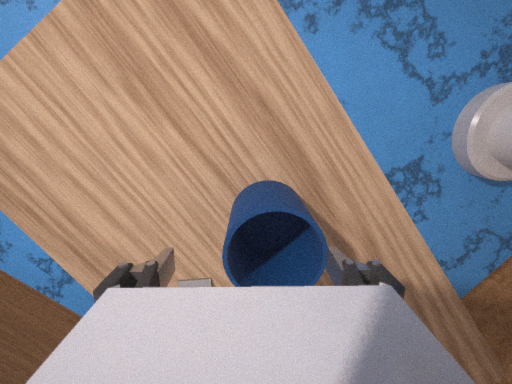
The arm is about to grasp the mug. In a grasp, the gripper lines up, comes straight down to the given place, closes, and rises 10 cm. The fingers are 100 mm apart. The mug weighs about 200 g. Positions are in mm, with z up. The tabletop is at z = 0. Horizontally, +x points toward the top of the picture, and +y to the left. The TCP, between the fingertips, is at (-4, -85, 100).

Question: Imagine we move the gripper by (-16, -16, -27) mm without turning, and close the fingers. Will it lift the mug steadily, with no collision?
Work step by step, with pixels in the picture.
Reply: Open fingertips: (207, 260) and (336, 259)
Their height above the table: 74 mm
Way in: clear.
The fingers overlap it by 10 mm from their tips.
Width at the pads: 76 mm
Once gripped, the pads press on it head-on.
Weight: about 200 g
Center of mass: (270, 236), 2 mm horizontally from the middle of where it's gripped
The pads can hold that.
Answer: Yes
